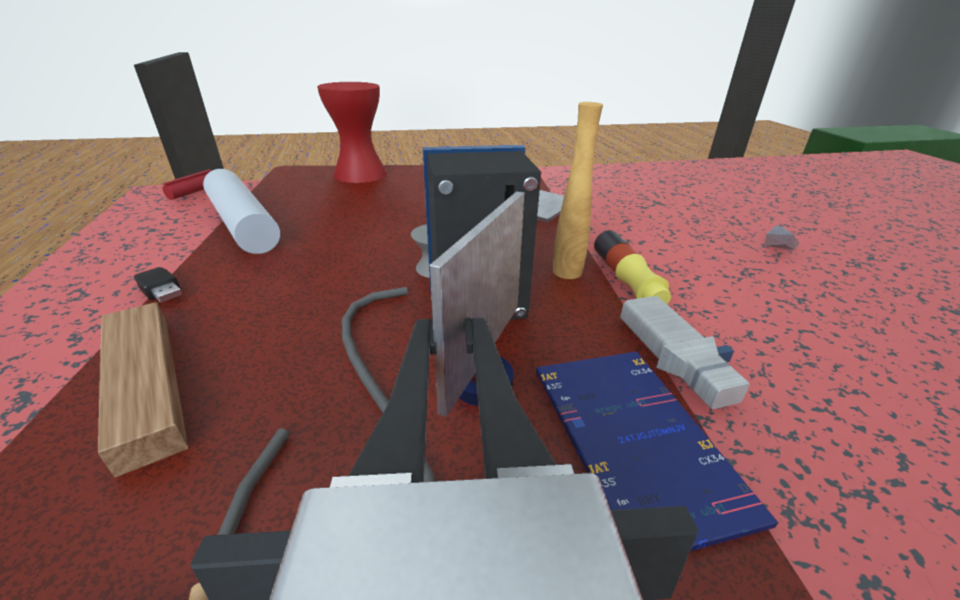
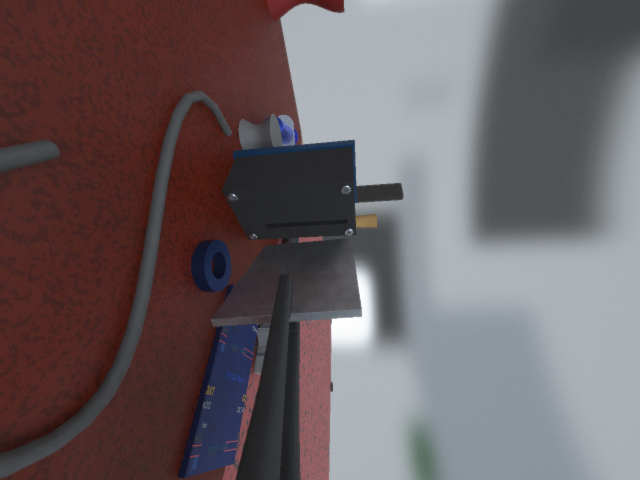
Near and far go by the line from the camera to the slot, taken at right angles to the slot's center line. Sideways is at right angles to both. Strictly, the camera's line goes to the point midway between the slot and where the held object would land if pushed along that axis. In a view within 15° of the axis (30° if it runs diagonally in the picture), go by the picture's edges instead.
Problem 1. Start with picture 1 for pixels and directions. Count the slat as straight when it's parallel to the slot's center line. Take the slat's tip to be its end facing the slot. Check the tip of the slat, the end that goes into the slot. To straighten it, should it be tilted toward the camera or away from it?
Toward the camera
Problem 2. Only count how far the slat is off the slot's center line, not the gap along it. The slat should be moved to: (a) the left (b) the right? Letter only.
a
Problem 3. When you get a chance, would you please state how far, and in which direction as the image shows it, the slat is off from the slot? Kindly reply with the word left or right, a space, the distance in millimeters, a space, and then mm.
right 2.0 mm
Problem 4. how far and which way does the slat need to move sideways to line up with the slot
2.0 mm left
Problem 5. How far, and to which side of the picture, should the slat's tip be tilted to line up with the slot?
26° to the left
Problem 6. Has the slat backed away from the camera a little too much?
No
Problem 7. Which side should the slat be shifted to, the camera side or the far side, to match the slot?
The far side, 2.5 mm.
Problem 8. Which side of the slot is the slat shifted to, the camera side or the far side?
The camera side, 2.5 mm.
